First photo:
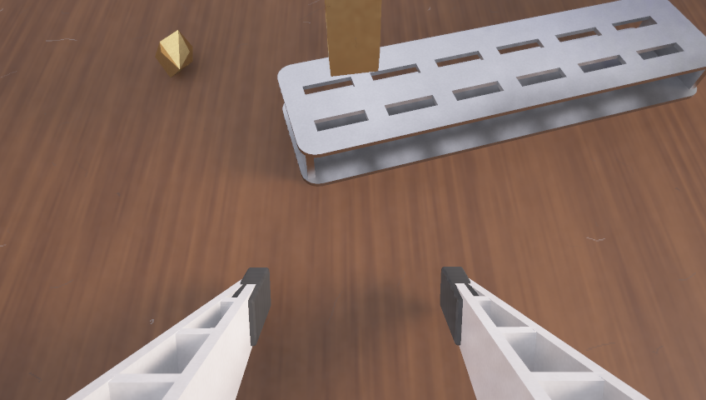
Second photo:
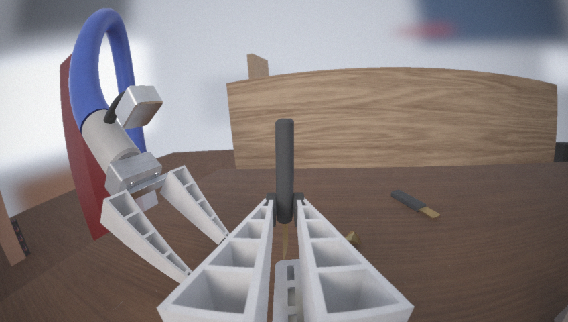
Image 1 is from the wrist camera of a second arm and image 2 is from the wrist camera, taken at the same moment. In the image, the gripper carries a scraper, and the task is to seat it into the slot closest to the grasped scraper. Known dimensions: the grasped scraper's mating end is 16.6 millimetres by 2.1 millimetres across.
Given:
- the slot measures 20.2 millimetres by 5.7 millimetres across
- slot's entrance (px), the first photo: x=341, y=120
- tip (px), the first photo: x=354, y=72
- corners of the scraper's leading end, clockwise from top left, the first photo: x=330, y=74, x=377, y=69, x=378, y=71, x=330, y=76
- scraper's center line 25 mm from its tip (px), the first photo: x=353, y=4
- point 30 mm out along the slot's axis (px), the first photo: x=340, y=58
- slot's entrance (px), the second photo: x=290, y=272
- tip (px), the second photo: x=285, y=253
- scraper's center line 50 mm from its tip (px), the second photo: x=285, y=194
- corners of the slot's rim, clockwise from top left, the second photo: x=287, y=265, x=293, y=265, x=294, y=280, x=287, y=280
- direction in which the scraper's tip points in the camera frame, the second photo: [0.01, 0.97, 0.23]
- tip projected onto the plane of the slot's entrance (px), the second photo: x=288, y=276
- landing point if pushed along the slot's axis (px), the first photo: x=353, y=122
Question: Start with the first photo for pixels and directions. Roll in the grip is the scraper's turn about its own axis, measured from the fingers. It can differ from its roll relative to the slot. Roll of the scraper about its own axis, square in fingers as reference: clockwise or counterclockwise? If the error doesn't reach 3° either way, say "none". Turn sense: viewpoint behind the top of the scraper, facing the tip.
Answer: clockwise
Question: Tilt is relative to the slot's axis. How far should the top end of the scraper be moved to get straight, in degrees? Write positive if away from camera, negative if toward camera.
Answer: -4°
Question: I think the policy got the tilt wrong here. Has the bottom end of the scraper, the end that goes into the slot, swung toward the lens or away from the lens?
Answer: toward
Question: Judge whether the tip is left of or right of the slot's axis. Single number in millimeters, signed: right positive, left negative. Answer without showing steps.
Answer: +4.7
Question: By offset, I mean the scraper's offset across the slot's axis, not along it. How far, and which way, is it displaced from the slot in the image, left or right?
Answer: 4.7 mm right
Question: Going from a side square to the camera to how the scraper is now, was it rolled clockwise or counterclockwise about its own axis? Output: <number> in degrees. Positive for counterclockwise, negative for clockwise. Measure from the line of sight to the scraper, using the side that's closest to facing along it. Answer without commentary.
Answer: +9
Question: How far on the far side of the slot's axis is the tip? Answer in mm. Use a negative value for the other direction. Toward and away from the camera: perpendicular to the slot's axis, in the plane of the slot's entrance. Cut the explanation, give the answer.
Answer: -1.1
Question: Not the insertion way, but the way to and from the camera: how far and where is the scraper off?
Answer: 1.1 mm too close to the camera
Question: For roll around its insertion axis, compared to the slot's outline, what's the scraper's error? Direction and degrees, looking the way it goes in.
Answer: Clockwise 7°
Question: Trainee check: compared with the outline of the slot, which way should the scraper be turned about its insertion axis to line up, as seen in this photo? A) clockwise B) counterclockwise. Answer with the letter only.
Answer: B
